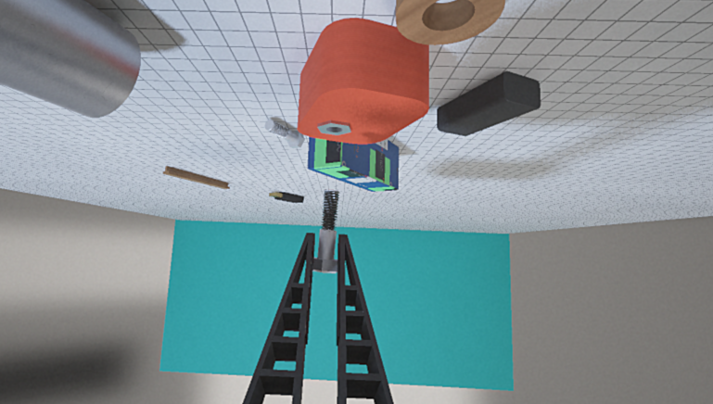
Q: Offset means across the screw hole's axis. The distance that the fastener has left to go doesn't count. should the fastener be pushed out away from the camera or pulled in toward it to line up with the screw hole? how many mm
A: pushed out away from the camera, 4 mm
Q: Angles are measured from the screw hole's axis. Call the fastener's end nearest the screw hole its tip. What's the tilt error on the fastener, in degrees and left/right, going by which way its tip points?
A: 3° right
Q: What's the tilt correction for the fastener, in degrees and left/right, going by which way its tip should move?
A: 3° left
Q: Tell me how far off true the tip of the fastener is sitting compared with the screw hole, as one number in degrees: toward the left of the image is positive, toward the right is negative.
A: -3°
